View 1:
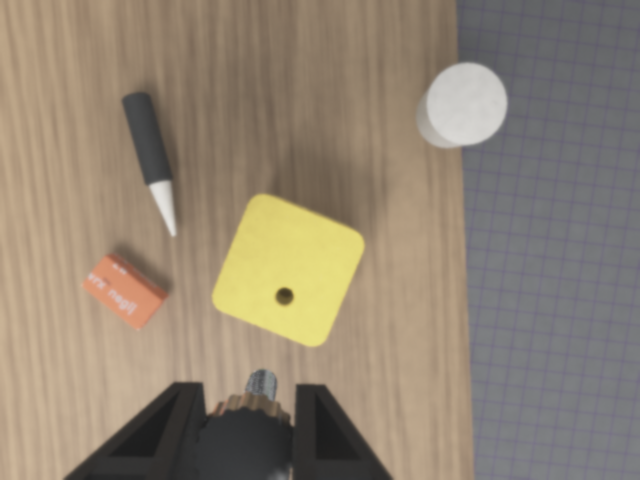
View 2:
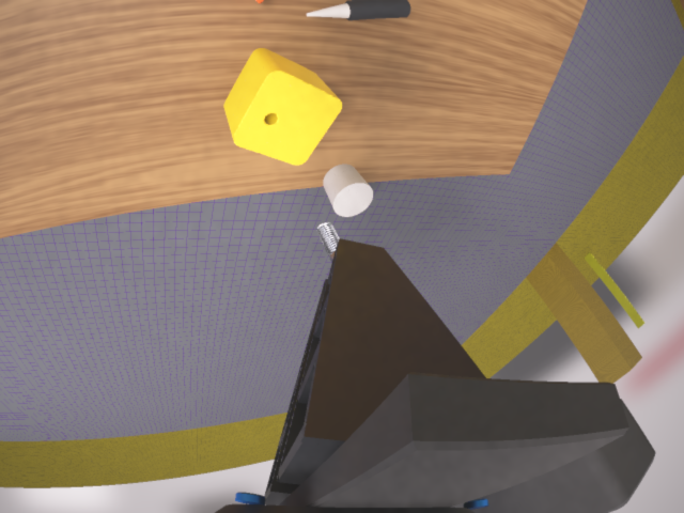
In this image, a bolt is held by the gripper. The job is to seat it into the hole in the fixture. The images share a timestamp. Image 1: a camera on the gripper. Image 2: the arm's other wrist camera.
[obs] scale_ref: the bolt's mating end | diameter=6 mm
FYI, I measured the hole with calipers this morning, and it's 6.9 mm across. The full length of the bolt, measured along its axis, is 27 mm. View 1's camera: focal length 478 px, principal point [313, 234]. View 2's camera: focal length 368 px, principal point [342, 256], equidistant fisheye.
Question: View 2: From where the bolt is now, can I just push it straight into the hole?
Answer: Yes. It's lined up and straight, so guide it straight in.
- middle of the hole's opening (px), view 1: [284, 296]
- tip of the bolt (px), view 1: [262, 382]
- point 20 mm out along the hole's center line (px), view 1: [281, 308]
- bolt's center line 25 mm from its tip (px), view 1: [246, 447]
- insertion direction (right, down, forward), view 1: [-0.01, -0.07, 1.00]
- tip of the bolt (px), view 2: [324, 228]
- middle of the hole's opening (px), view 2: [271, 119]
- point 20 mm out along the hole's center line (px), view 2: [280, 138]
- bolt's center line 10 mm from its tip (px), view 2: [334, 248]
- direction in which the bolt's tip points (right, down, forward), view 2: [-0.37, -0.72, 0.59]
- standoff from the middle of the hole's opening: 83 mm
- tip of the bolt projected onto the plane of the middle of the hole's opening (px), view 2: [270, 119]
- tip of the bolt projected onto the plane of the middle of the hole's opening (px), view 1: [284, 298]
